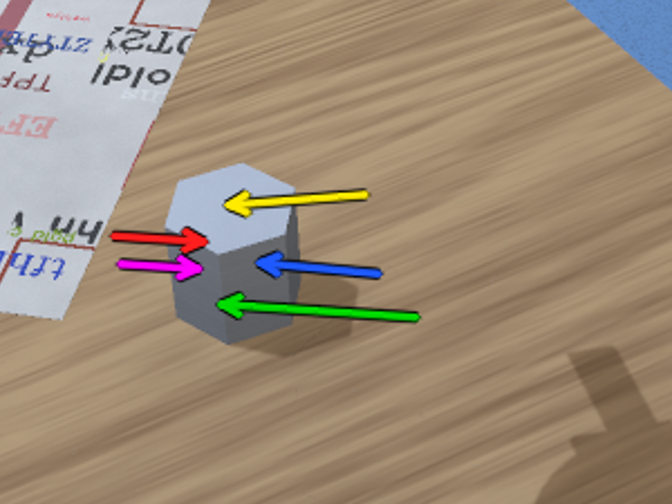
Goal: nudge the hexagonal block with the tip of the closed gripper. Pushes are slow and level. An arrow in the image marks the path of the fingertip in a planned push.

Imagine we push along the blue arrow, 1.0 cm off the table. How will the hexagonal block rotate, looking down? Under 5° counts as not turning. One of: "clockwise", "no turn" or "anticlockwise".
anticlockwise
